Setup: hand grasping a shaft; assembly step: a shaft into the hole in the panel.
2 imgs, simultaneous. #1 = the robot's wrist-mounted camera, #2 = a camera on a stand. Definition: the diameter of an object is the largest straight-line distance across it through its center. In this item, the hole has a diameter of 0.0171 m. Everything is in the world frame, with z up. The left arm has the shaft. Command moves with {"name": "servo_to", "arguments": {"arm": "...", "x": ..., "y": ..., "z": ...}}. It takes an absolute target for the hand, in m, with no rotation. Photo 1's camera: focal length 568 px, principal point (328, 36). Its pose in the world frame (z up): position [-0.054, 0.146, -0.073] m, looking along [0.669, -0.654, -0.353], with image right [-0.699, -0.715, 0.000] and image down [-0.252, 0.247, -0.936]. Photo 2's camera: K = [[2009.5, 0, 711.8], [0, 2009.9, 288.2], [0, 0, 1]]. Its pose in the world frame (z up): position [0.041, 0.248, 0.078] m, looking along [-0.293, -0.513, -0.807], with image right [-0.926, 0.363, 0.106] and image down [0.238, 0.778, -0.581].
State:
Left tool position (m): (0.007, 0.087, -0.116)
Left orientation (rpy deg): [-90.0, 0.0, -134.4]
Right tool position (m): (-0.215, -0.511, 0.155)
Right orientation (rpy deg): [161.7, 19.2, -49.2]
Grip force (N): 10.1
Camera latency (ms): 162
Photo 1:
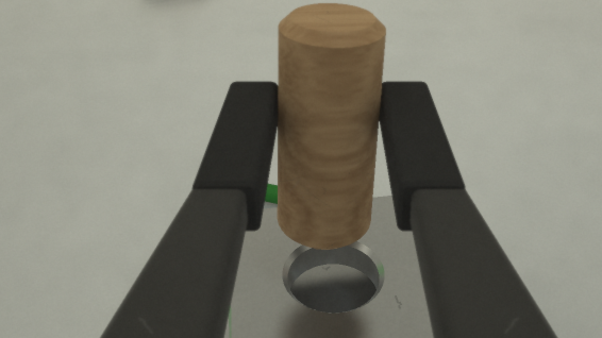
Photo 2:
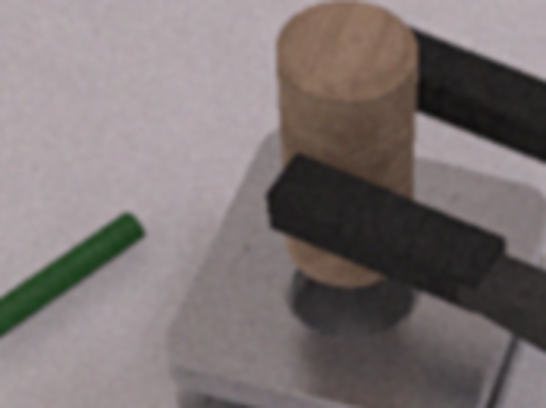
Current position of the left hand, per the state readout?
(0.007, 0.087, -0.116)
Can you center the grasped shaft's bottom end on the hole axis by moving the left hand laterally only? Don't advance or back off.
{"name": "servo_to", "arguments": {"arm": "left", "x": 0.006, "y": 0.085, "z": -0.116}}
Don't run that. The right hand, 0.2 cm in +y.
{"name": "servo_to", "arguments": {"arm": "right", "x": -0.215, "y": -0.509, "z": 0.155}}
